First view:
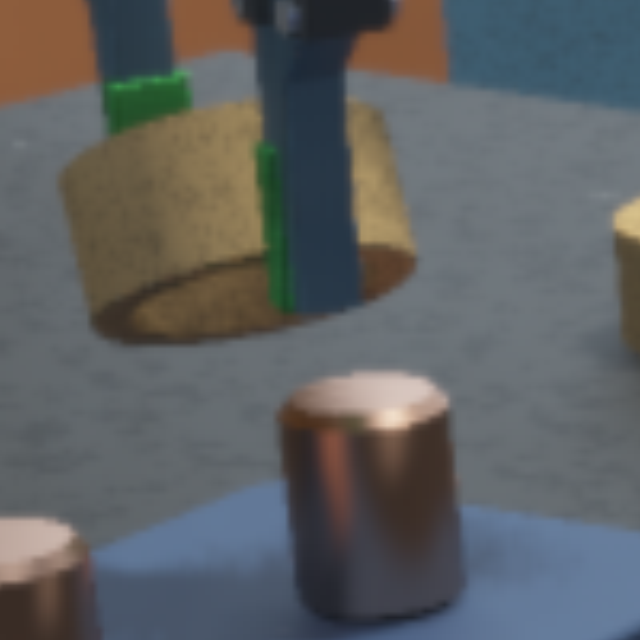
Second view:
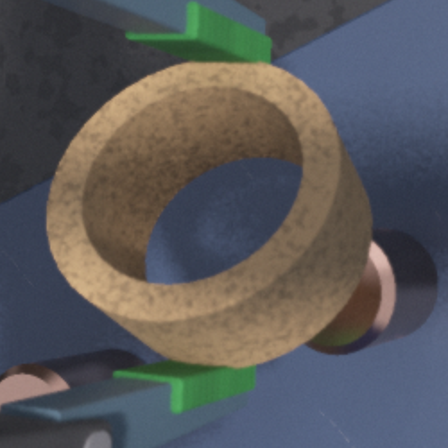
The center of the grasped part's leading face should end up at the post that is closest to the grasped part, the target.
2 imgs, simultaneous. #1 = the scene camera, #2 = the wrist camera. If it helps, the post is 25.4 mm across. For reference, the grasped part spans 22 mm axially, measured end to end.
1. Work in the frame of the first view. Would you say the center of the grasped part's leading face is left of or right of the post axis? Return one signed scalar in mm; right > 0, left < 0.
-14
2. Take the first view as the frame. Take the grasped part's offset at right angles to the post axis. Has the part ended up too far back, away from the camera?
Yes
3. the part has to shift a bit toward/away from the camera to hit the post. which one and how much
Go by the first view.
toward, 4 mm
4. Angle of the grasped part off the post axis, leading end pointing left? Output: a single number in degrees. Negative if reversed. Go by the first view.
-7
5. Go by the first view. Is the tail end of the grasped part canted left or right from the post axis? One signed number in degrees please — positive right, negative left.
-7
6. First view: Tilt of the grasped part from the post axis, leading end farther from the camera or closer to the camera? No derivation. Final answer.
closer
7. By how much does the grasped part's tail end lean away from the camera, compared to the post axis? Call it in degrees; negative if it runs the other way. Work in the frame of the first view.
27
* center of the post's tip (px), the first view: (361, 394)
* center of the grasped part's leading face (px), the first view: (255, 296)
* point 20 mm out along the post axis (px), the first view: (346, 258)
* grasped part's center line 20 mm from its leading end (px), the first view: (224, 162)
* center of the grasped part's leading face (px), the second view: (242, 243)
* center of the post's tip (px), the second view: (330, 291)
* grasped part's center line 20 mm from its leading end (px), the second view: (195, 185)
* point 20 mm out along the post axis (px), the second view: (281, 297)
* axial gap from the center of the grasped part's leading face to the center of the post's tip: 15 mm
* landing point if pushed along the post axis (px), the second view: (280, 243)
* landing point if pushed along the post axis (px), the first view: (267, 395)
